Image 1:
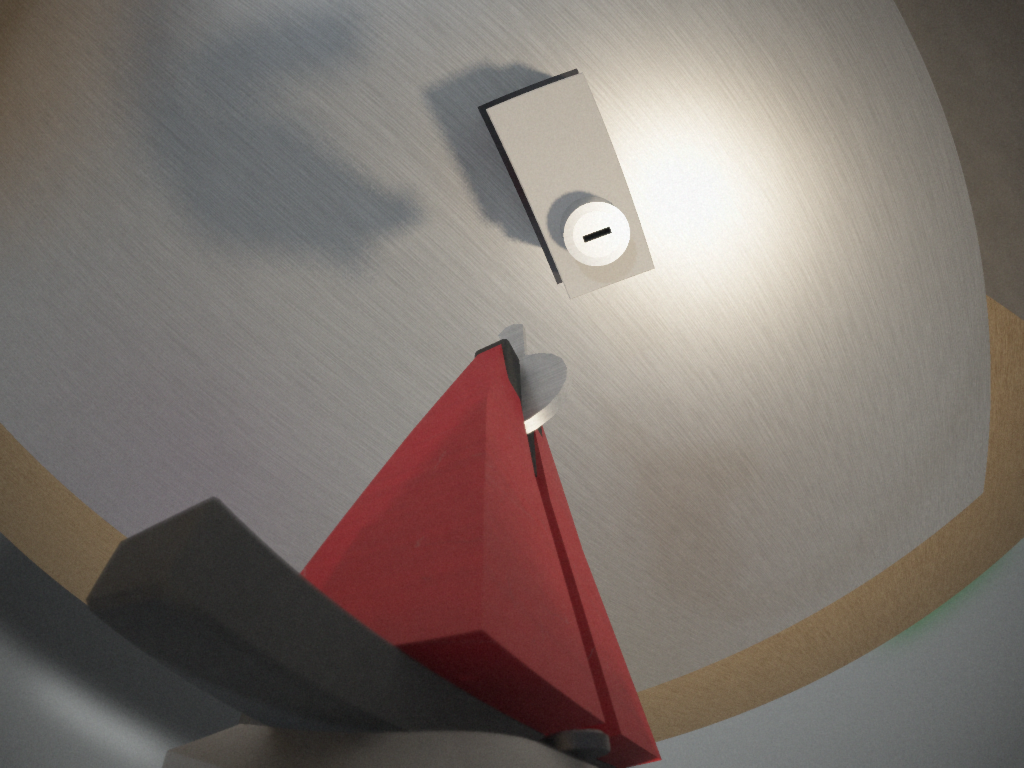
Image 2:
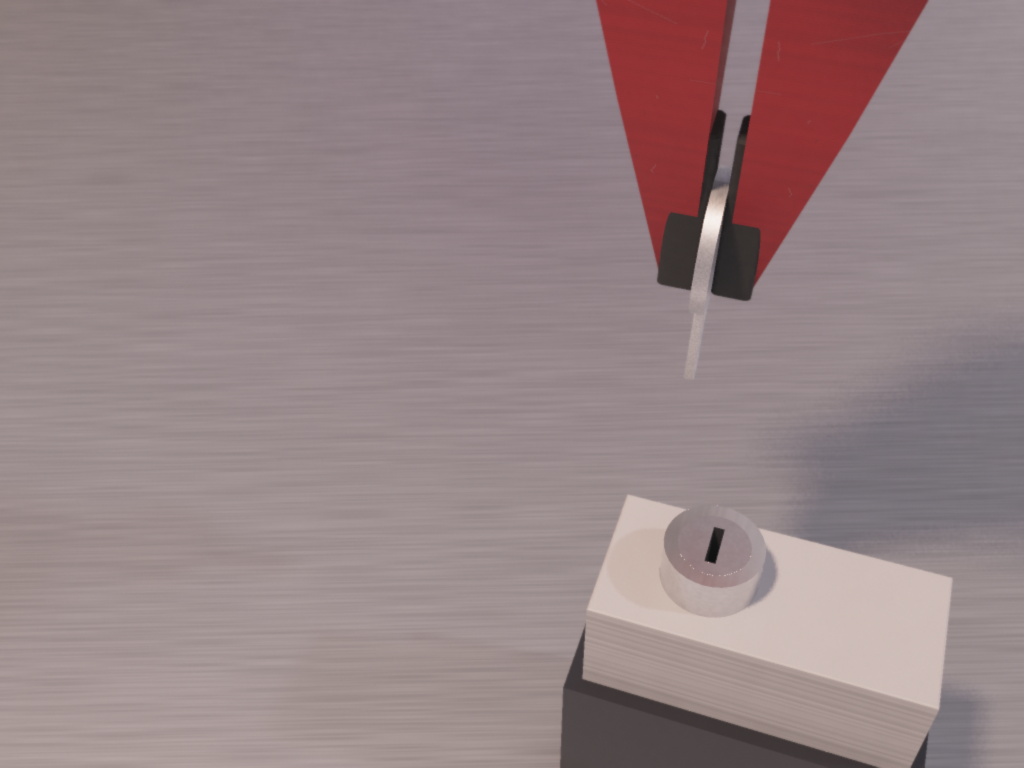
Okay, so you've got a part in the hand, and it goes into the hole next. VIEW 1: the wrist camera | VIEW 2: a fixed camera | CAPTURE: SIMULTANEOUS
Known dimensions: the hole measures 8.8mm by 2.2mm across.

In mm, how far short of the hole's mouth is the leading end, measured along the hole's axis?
10.8 mm
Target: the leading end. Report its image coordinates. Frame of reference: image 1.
(510, 328)
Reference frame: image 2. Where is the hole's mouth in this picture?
(714, 545)
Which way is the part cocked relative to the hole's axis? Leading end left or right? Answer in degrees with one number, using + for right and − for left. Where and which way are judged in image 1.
-1.0
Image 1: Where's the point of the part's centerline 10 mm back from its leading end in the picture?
(510, 343)
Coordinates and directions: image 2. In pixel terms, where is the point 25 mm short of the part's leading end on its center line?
(704, 286)
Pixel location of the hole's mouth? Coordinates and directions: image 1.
(597, 234)
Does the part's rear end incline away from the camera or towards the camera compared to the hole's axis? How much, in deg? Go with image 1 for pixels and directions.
1.4 deg towards
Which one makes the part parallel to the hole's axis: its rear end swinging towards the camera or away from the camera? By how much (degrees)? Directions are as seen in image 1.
1.4 deg away
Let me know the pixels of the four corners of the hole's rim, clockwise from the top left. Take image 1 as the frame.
(582, 236), (609, 226), (612, 232), (584, 243)
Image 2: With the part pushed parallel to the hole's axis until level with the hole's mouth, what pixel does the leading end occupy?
(685, 409)
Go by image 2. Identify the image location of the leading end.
(690, 374)
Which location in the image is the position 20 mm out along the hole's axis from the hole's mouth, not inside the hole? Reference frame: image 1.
(610, 253)
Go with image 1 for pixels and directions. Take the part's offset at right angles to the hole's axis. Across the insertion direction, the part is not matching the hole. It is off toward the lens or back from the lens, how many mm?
Back from the lens, 18.6 mm.
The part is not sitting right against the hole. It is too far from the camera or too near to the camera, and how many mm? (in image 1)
Too far from the camera, by 18.6 mm.
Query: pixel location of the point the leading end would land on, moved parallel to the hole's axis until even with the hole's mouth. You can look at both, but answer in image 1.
(510, 313)
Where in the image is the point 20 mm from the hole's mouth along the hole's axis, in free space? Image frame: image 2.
(726, 479)
